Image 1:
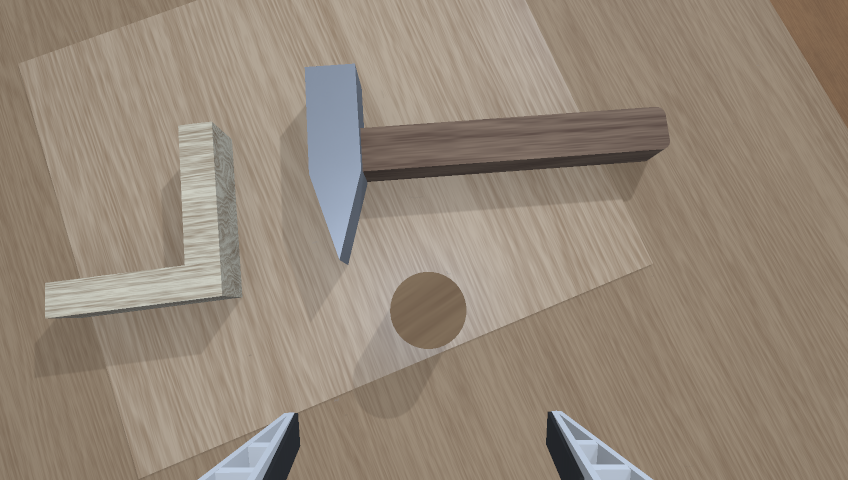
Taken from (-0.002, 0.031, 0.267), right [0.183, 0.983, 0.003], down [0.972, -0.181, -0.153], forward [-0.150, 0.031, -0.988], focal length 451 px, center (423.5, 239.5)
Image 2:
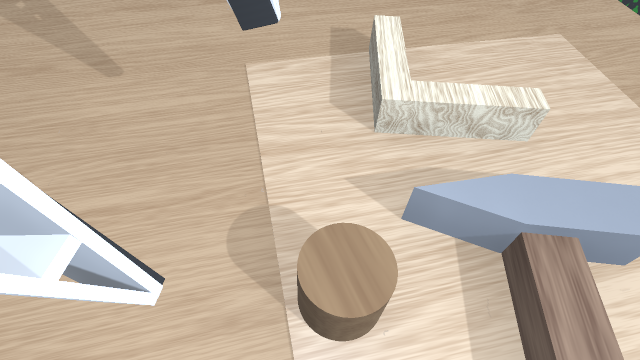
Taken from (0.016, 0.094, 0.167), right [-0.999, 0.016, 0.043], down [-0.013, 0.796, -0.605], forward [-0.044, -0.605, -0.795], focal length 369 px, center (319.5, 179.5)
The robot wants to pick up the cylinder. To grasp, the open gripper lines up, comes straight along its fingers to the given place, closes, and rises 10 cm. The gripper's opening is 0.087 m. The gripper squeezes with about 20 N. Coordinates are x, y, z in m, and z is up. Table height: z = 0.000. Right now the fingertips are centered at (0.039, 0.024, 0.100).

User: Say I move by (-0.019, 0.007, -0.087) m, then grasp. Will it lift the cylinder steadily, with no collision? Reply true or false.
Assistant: false

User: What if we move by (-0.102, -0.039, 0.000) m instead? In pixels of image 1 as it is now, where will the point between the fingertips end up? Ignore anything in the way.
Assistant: (275, 173)

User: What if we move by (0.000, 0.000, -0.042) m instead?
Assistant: (423, 403)
